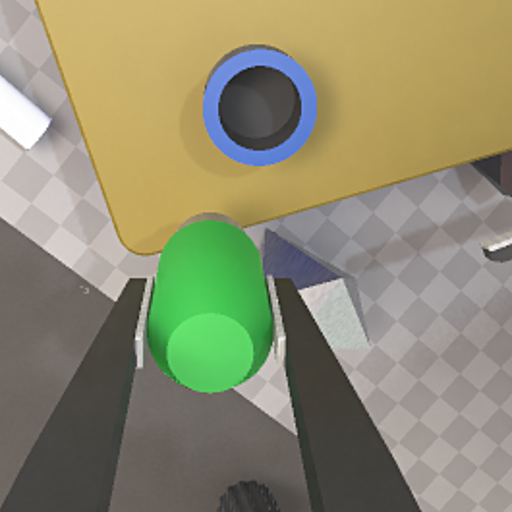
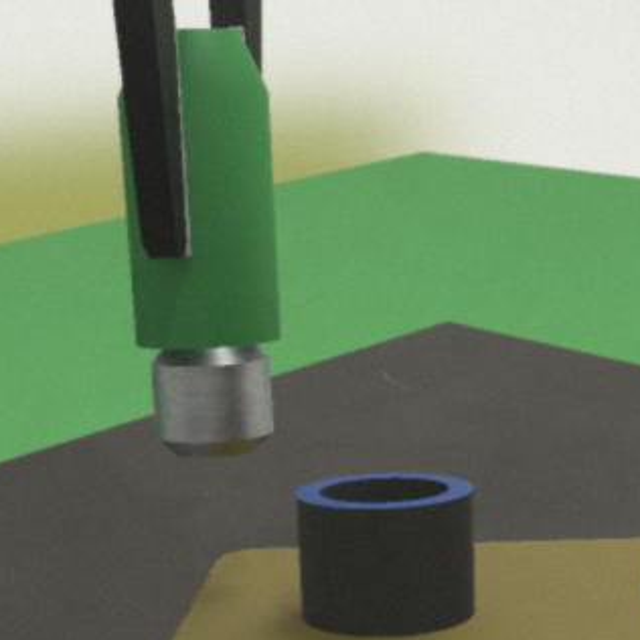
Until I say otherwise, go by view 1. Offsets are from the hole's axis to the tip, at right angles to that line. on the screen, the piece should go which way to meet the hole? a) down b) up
b
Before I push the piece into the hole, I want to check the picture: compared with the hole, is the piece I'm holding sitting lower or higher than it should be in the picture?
lower
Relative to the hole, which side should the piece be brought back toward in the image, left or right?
Right
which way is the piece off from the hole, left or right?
left
